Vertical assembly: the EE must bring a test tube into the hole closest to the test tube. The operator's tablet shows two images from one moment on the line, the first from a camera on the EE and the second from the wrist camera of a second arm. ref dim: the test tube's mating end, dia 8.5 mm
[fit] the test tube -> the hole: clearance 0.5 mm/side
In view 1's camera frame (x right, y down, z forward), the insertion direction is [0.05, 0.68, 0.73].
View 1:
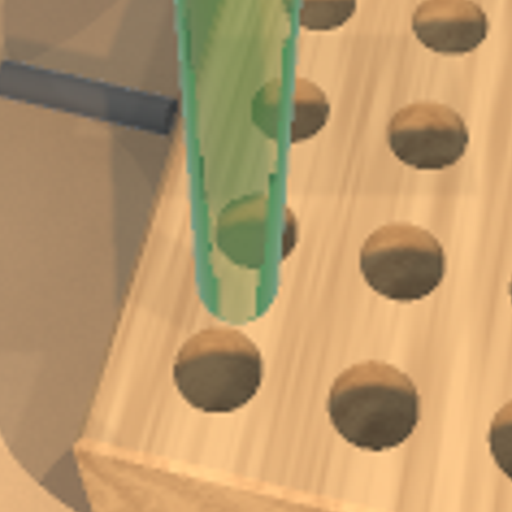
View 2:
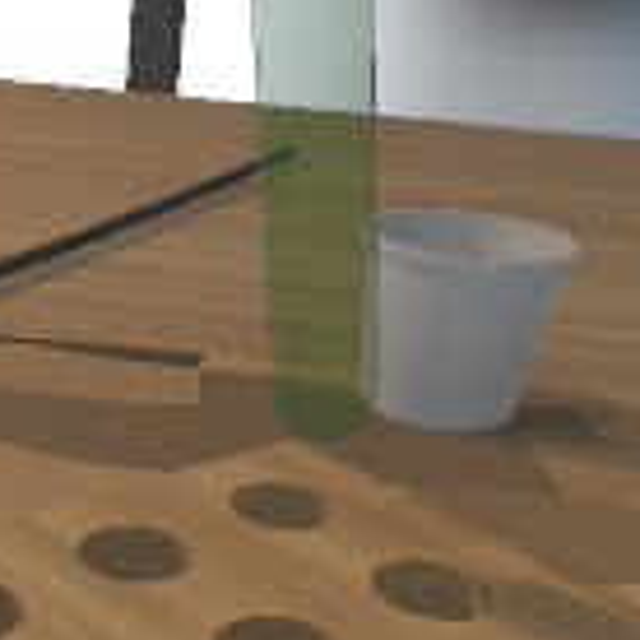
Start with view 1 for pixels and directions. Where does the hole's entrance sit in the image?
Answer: (218, 369)

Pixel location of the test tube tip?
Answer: (237, 292)

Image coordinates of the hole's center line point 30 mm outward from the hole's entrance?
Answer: (199, 229)

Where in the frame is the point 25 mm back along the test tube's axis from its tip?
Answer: (237, 210)

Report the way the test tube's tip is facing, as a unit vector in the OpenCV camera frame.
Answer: [0.00, 0.54, 0.84]

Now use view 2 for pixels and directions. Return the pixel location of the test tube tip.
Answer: (326, 437)

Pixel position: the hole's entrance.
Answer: (281, 505)

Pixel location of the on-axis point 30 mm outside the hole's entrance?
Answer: (333, 160)

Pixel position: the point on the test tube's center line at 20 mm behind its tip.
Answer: (318, 188)

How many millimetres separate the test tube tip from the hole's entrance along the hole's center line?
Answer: 8.8 mm

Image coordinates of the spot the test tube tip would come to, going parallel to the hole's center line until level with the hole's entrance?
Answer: (310, 531)

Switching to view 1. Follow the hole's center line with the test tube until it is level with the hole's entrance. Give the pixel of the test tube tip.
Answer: (241, 330)

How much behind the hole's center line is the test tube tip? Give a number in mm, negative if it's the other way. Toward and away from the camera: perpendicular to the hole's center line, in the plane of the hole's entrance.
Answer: 4.0

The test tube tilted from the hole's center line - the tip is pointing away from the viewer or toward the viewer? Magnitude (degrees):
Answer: away, 10 degrees

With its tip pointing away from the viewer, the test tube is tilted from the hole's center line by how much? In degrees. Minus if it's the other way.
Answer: 10

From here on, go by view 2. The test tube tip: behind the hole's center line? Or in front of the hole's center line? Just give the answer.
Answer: in front

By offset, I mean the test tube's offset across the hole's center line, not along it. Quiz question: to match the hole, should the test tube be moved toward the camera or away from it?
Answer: Away from it
